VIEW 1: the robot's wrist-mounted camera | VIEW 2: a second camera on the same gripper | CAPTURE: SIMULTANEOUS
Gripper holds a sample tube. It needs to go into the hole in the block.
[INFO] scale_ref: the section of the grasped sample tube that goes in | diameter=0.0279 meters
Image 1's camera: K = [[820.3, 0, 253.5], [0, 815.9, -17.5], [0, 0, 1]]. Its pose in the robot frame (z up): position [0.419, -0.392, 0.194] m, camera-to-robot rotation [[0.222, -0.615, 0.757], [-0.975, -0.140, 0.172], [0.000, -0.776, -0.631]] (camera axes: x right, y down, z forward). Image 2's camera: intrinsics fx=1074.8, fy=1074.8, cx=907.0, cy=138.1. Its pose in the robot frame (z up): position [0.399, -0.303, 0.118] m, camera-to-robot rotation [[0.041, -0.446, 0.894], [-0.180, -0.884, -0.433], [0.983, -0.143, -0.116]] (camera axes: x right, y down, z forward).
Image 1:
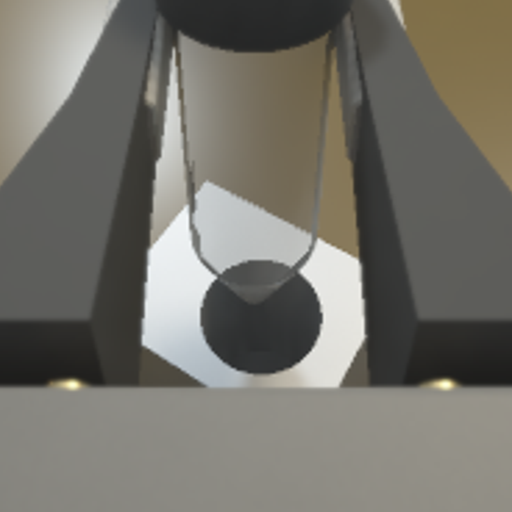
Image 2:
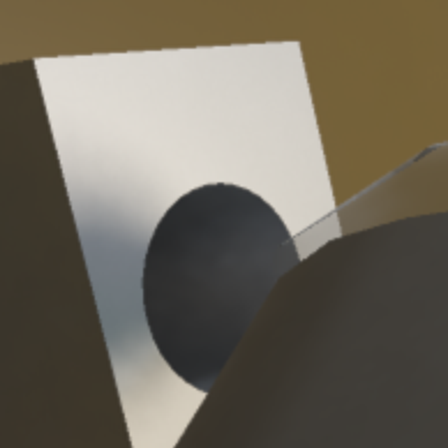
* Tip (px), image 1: [253, 290]
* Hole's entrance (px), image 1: [261, 313]
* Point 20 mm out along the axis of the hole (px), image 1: [261, 269]
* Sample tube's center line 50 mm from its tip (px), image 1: [253, 156]
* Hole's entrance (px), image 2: [230, 287]
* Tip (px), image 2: [289, 267]
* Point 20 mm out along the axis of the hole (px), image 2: [361, 269]
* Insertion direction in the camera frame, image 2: [-0.98, 0.14, 0.12]
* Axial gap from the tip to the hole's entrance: 9.8 mm
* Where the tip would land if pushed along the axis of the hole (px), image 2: [225, 276]
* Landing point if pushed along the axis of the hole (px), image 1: [253, 311]

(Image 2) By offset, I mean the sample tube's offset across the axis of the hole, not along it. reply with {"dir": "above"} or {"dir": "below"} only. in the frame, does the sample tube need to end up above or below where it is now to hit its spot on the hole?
{"dir": "below"}

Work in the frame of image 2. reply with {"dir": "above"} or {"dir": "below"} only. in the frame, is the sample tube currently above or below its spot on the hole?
{"dir": "above"}

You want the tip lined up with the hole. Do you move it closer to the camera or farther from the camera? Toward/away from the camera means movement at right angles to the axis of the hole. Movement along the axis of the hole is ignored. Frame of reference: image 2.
Farther

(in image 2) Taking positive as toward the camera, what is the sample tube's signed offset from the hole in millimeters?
+0.7 mm

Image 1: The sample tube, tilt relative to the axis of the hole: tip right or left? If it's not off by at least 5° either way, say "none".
none

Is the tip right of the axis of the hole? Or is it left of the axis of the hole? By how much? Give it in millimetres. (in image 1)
Left, 1.8 mm

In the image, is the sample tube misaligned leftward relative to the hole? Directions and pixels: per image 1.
Yes

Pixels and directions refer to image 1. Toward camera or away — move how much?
0.6 mm toward the camera.

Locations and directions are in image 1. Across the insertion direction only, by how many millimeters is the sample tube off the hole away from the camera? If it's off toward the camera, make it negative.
+0.6 mm

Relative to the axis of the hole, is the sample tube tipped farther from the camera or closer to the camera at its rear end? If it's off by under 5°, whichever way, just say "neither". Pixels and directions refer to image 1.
neither
